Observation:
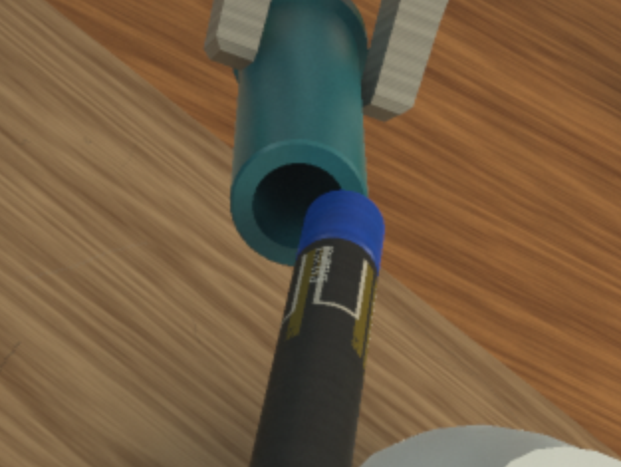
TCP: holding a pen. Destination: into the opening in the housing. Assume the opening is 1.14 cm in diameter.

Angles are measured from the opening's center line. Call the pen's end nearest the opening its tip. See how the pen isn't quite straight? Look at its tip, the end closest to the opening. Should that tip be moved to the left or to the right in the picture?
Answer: Left
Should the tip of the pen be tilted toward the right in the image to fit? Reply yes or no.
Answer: no
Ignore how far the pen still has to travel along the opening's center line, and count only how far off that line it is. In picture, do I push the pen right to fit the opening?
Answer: No
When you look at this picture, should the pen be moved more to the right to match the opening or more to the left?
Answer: left
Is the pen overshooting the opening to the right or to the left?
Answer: right
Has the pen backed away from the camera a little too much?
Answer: Yes
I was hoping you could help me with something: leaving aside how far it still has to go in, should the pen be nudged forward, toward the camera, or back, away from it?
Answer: forward
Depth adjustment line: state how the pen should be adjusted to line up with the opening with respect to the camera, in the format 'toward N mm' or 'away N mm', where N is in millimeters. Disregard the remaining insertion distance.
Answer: toward 1.2 mm
